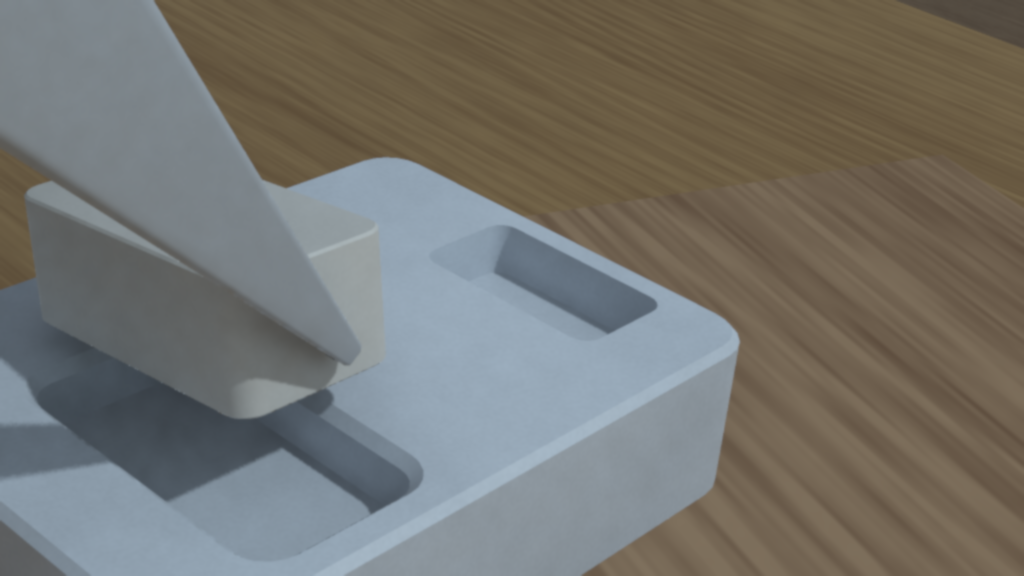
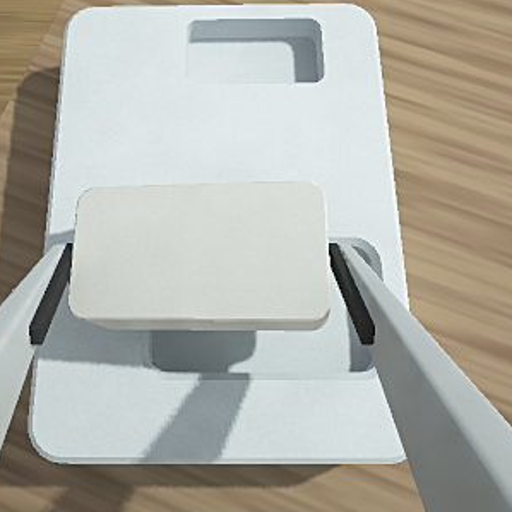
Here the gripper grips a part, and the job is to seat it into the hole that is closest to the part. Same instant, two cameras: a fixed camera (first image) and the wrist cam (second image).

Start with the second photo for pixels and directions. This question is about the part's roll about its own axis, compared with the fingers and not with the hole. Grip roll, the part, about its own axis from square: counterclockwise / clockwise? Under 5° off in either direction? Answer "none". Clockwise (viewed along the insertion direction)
none
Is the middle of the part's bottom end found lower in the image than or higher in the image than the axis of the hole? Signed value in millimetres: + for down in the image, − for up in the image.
-8.6
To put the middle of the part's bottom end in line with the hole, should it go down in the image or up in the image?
down
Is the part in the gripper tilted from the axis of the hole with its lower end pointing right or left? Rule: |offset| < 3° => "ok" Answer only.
right
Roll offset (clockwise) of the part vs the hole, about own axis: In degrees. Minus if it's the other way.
+1
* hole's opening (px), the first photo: [219, 428]
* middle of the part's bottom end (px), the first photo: [209, 336]
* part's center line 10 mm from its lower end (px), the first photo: [203, 281]
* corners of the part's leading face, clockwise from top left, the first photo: [35, 317], [181, 264], [393, 357], [243, 424]
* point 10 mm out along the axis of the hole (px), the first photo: [219, 375]
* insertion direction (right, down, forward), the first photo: [-0.09, 0.87, 0.49]
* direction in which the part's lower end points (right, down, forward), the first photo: [0.02, 0.91, 0.40]
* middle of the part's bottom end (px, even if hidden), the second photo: [211, 268]
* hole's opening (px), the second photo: [263, 305]
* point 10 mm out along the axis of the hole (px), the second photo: [265, 300]
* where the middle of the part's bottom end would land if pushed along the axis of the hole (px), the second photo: [211, 273]
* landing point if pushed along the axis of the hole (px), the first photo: [209, 374]
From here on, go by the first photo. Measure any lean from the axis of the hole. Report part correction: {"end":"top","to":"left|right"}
{"end":"top","to":"right"}
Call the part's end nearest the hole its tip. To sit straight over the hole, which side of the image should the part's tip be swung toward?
Left
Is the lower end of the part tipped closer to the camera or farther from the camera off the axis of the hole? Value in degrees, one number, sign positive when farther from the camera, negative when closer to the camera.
-7
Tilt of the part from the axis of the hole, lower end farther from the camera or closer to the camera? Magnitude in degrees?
7° closer
